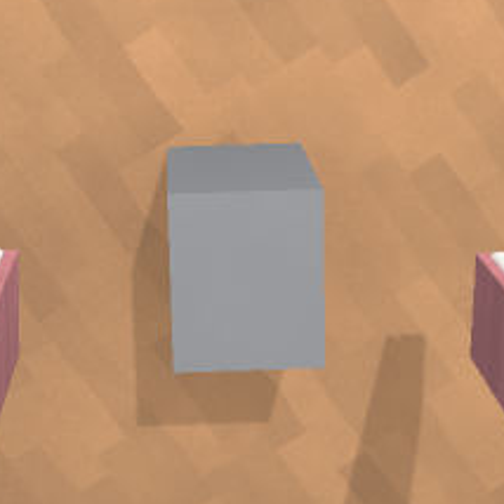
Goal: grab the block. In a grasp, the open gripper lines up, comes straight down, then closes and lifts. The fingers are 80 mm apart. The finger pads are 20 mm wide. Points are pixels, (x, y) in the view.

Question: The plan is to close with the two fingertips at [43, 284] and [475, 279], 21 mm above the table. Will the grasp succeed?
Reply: Yes
